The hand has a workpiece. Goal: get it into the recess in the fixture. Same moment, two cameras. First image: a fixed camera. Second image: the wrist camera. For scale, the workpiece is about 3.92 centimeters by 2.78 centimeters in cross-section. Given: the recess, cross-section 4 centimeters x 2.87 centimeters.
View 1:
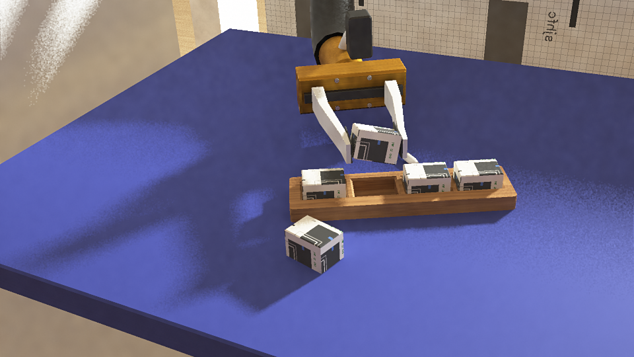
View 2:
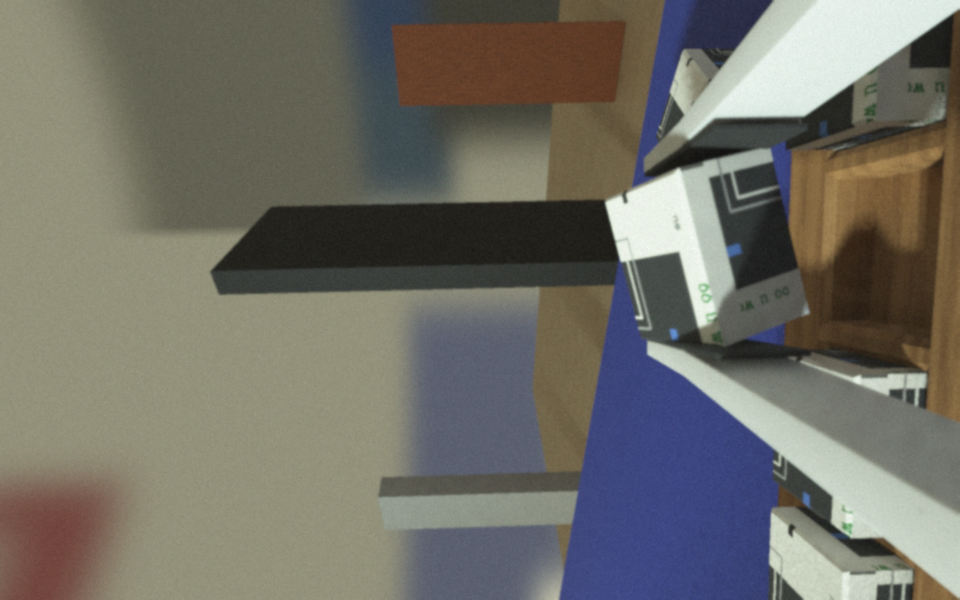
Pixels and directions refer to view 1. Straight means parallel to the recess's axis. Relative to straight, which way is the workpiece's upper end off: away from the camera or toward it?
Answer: Its upper end is off away from the camera.
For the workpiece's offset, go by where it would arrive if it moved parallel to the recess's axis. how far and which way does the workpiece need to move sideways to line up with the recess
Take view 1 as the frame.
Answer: 3.4 mm right
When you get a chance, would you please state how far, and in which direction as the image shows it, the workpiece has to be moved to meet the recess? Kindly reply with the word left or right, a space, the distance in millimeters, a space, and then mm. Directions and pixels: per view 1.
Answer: right 3.4 mm
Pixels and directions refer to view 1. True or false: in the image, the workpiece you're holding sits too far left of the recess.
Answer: True
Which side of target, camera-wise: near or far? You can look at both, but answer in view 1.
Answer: Near.
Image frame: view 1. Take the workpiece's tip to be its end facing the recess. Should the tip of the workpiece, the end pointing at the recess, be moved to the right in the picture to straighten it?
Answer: Yes
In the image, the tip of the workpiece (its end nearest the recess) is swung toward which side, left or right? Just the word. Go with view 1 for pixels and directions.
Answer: left
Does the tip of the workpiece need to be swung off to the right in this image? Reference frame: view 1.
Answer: Yes.
